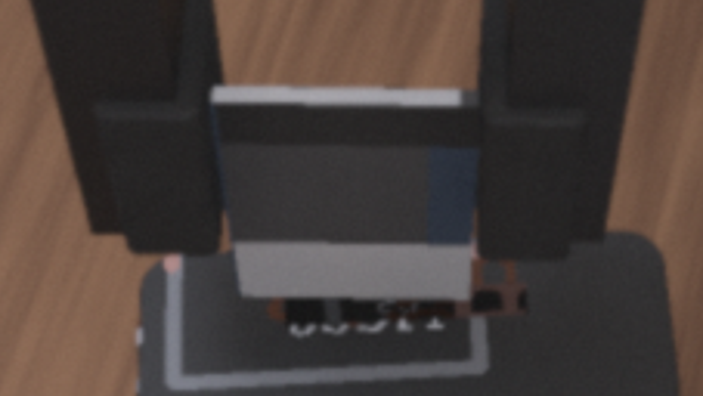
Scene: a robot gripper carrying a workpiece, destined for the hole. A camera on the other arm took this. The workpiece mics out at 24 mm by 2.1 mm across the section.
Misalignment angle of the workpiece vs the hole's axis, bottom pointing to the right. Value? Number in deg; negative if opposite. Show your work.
Bottom at (353, 290)
30 mm back along its center line: (346, 110)
If it were straight, that would be at (333, 119)
The difference has a component of 13.3 px to the right
At about 11.17 px/mm, that's 13.3 / 11.17 = 1.2 mm
Its rear end leans asin(1.2 / 30) = 2° that way, so its bottom points to the left
Final answer: -2

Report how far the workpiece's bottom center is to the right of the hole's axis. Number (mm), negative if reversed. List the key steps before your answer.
Bottom at (353, 290), hole at (405, 304)
Gap along the axis ≈ 3.1 mm
Pushed straight in, it lands at (355, 305)
Its miss has a component of 50.1 px to the left
Scale that way ≈ 9.45 px/mm
Offset = 50.1 / 9.45 = 5.3 mm
Final answer: -5.3

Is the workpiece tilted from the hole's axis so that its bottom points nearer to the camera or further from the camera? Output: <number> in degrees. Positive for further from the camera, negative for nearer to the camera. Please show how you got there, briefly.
If it were straight, the workpiece would be seen about 31° from end-on
It's seen about 33° from end-on
Its rear end leans 33 - 31 = 2° further from the camera, so its bottom points nearer to the camera
Final answer: -2

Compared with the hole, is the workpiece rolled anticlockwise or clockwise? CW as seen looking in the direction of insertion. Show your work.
Across its bottom, its midline runs from (238, 288) to (468, 292)
Matched to the hole, that would run from (238, 294) to (468, 286)
So it's rolled about 3° clockwise
Final answer: Clockwise
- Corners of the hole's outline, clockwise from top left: (284, 295), (526, 282), (528, 314), (284, 327)
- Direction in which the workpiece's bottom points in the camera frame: [-0.01, 0.47, 0.88]
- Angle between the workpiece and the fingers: 0°
